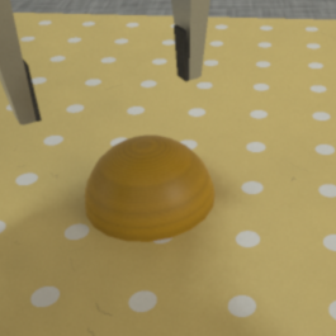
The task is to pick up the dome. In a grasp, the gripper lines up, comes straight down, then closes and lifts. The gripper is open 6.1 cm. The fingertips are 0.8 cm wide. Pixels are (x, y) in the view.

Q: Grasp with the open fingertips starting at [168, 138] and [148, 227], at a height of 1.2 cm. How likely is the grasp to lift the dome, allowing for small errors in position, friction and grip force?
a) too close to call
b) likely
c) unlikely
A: a
